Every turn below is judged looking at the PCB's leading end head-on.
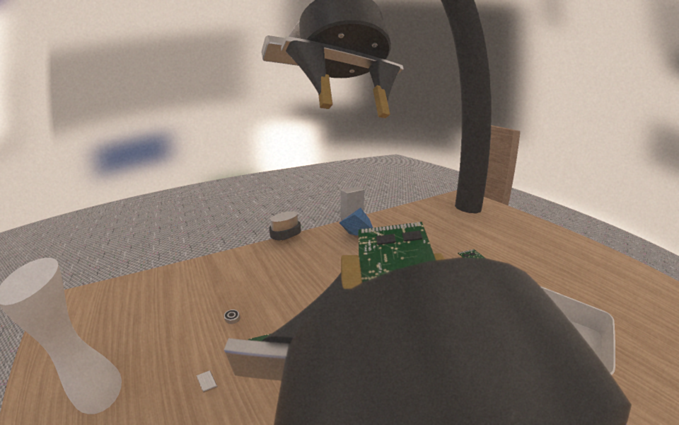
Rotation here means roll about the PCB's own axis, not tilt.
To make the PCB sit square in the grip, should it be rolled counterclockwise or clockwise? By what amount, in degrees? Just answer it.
Counterclockwise, 10°
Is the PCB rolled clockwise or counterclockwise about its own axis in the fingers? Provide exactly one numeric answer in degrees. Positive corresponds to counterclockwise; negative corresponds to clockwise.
-10
